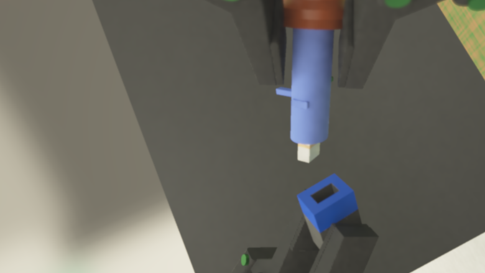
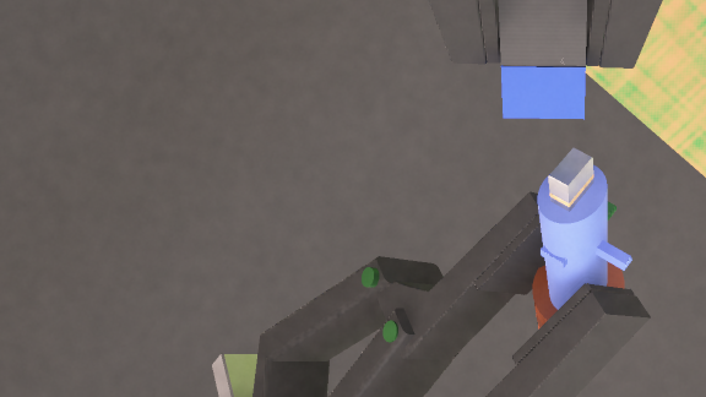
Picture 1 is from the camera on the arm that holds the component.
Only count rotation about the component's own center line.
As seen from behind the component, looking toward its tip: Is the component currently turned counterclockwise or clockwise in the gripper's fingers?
Clockwise
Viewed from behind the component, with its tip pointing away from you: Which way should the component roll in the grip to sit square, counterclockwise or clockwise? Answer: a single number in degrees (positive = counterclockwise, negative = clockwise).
26.5
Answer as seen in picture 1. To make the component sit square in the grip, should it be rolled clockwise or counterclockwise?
Counterclockwise
